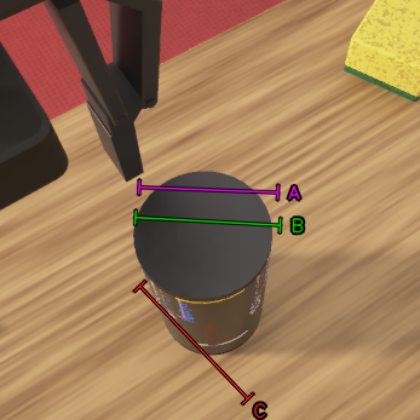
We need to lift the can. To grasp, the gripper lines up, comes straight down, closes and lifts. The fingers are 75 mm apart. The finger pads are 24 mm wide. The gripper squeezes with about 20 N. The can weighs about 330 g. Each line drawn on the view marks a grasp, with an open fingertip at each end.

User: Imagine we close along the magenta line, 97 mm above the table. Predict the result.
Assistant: It slips out as the fingers close.
